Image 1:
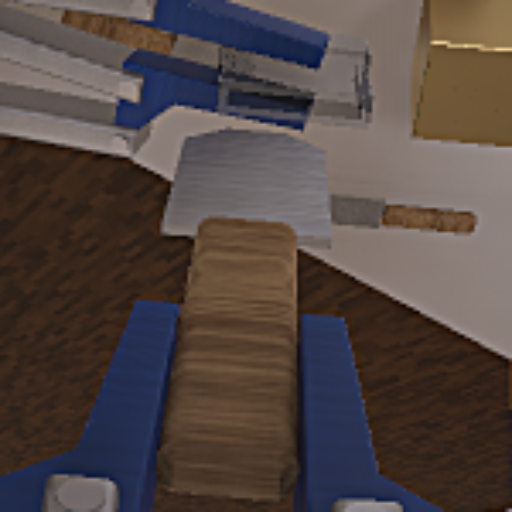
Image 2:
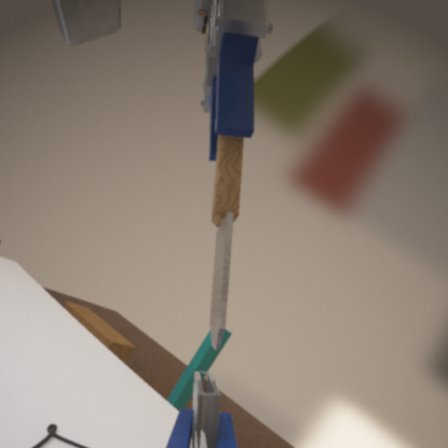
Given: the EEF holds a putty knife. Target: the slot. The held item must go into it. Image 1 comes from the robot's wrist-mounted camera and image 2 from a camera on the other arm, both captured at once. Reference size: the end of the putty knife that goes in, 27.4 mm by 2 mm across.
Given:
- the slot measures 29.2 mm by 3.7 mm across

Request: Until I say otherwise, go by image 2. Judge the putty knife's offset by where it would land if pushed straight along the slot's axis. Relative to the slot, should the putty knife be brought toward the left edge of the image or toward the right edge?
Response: It should be brought toward the left edge.
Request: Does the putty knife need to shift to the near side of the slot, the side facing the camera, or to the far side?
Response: far
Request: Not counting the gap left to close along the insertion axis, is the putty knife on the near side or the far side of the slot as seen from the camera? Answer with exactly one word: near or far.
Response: near
